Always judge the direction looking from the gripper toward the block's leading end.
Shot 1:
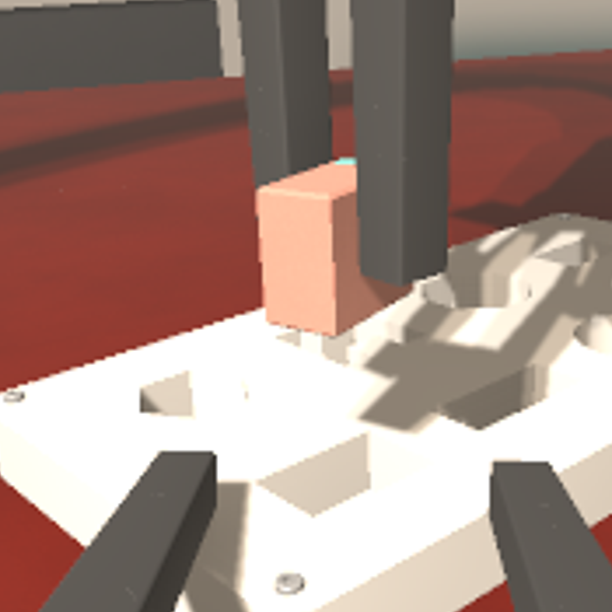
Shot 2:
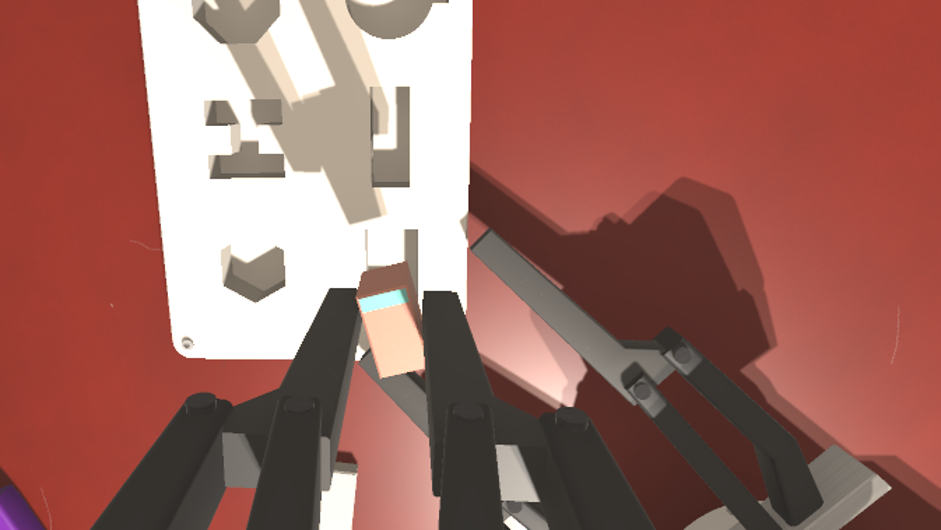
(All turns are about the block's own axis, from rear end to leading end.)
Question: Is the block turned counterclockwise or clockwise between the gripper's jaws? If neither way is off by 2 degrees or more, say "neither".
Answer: Counterclockwise
